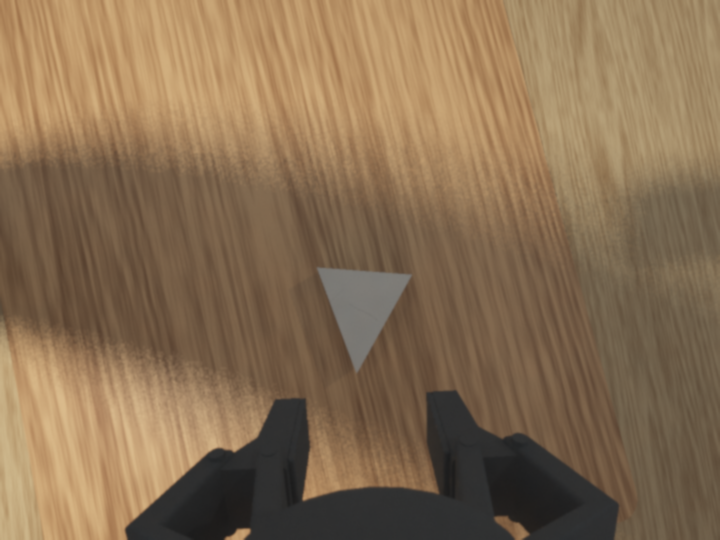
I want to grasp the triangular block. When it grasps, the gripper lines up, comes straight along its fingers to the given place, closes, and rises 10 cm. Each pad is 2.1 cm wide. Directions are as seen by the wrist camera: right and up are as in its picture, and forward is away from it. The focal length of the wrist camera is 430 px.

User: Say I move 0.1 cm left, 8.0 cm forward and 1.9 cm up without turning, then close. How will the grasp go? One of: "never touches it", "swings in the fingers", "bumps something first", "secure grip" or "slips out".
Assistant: secure grip
